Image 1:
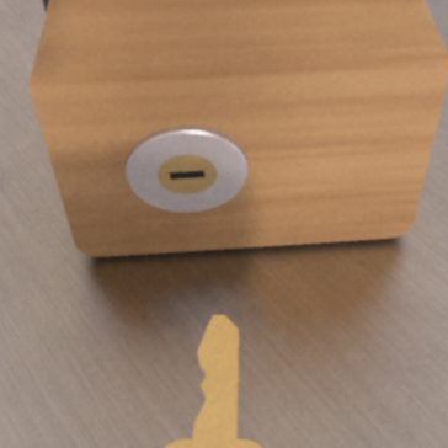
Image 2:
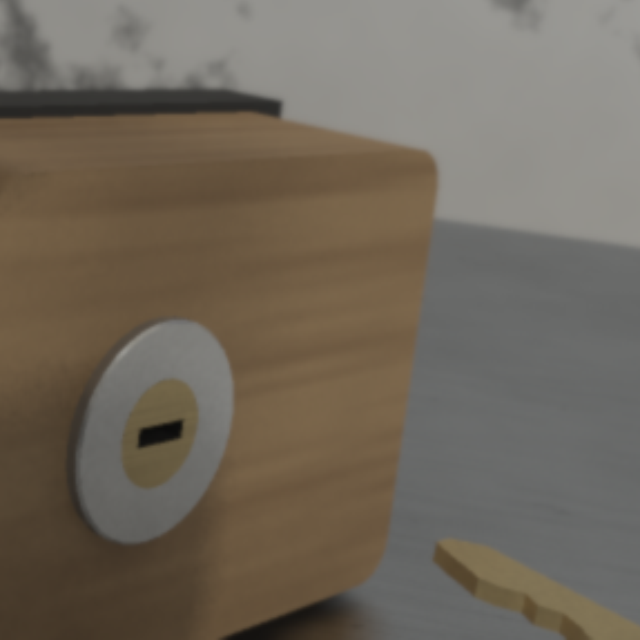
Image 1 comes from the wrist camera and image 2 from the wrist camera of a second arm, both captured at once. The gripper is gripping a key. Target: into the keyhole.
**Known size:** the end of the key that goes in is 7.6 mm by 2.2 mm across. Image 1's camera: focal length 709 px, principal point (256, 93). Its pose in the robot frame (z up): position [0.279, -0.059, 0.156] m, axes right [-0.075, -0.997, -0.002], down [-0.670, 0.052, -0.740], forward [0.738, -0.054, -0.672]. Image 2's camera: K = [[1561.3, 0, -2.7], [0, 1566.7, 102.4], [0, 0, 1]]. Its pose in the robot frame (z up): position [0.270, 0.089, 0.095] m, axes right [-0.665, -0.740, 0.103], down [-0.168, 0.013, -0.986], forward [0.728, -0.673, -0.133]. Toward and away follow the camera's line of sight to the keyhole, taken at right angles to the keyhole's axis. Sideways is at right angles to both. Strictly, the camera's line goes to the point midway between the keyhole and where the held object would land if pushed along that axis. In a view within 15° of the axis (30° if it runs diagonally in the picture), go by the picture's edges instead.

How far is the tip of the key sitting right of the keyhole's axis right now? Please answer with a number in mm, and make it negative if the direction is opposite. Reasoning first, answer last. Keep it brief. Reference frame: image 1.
Tip at (219, 317), keyhole at (187, 174)
Gap along the axis ≈ 35.2 mm
Pushed straight in, it lands at (213, 179)
Its miss has a component of 26.2 px right
Scale that way ≈ 4.39 px/mm
Offset = 26.2 / 4.39 = 6.0 mm
Final answer: 6.0
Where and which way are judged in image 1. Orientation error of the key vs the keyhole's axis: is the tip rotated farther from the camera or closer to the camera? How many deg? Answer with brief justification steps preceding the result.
Tip at (219, 317)
20 mm back along its center line: (215, 425)
If it were straight, that would be at (223, 422)
The difference has a component of 2.9 px farther from the camera
At about 2.49 px/mm, that's 2.9 / 2.49 = 1.2 mm
Its tail end leans asin(1.2 / 20) = 3° that way, so its tip points closer to the camera
Final answer: 3° closer
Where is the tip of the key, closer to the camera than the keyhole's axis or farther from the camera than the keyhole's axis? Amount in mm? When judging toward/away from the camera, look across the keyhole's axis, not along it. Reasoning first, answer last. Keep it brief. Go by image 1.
Image 1: tip at (219, 317), keyhole at (187, 174)
Image 2: tip at (441, 549), keyhole at (160, 433)
Let g be the gap along the axis, d the offset away from image 1's camera, and s the offset to the right in image 1
s ≈ 6.0 mm
In image 1 it looks 27.5 mm out along the axis: 0.75 g + 0.66 d - 0.02 s = 27.5
In image 2 it looks -0.6 mm across the axis (down is positive): 0.93 d - 0.37 s = -0.6
Solving: g = 35.3 mm, d = 1.7 mm
Final answer: 1.7 mm farther
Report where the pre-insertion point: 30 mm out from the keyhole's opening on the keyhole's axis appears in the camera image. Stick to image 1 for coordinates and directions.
(187, 290)
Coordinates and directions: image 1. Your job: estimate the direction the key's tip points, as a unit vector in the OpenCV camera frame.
[0.00, -0.71, 0.70]
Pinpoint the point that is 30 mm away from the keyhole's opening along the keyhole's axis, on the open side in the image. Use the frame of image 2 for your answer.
(370, 524)
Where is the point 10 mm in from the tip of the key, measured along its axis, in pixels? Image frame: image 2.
(521, 593)
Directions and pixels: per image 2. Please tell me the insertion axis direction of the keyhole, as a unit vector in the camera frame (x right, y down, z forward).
[-0.66, -0.17, 0.73]
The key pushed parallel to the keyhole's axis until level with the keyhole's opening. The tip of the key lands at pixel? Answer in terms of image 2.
(190, 441)
